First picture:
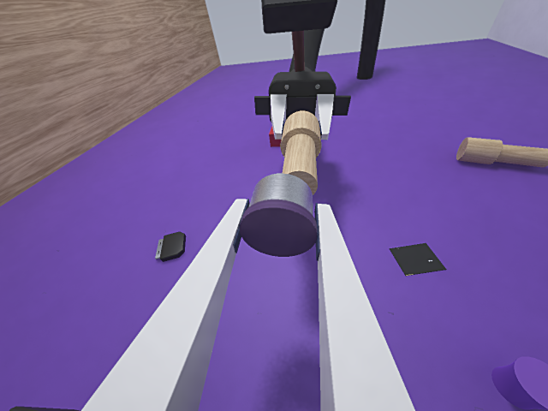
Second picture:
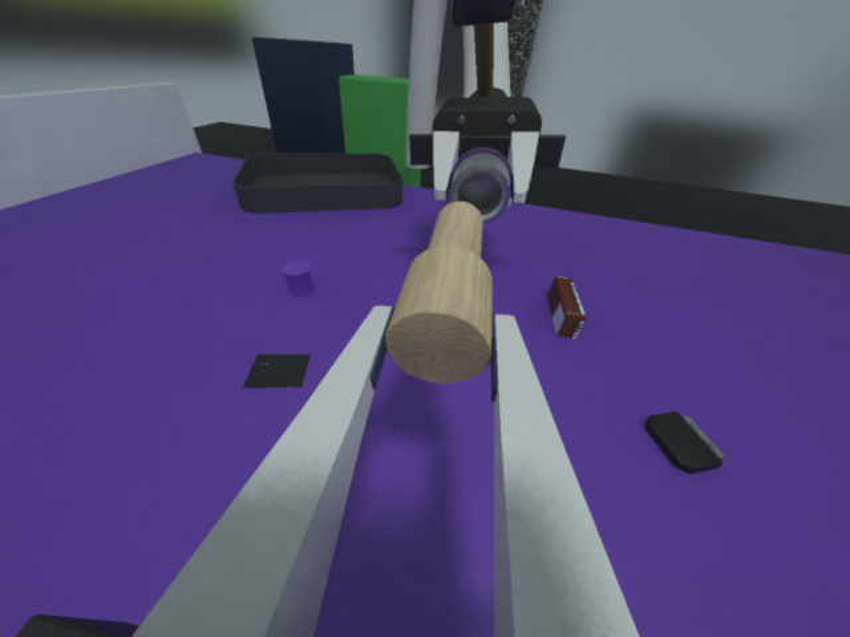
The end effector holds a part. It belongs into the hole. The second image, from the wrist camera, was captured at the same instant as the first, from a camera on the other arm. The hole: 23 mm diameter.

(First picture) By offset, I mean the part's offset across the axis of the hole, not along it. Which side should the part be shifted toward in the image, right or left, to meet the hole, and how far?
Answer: Left, 8.7 mm

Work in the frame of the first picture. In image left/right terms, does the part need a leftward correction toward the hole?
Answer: Yes

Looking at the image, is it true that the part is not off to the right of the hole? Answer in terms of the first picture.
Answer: No

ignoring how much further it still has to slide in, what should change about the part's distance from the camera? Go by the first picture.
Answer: make it closer

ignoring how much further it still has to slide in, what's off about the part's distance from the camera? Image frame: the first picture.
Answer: it's too far

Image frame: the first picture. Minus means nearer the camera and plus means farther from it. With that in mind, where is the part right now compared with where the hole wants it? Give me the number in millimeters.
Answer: +6.2 mm
